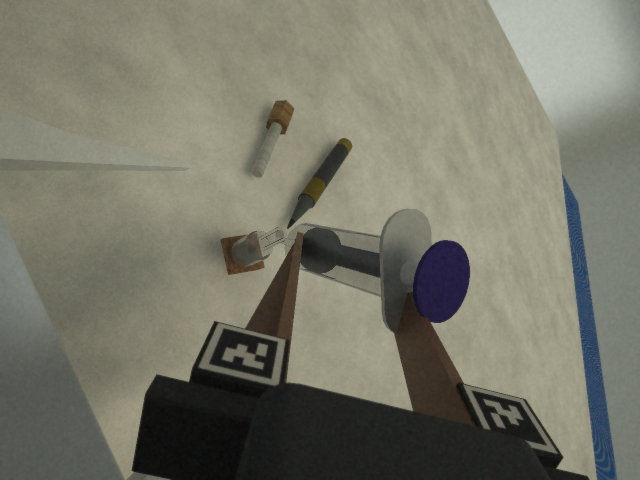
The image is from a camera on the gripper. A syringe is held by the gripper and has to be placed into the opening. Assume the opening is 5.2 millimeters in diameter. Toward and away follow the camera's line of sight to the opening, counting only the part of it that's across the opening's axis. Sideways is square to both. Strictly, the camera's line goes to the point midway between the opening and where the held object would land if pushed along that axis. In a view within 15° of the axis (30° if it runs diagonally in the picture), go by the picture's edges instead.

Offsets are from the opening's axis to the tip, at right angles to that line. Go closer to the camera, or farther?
Farther.
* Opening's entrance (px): (279, 234)
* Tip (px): (279, 239)
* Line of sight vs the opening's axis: 31°
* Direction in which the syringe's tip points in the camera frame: [-0.59, -0.13, 0.80]
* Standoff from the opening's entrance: 2.1 mm
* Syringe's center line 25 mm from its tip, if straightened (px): (303, 227)
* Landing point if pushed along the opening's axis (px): (277, 240)
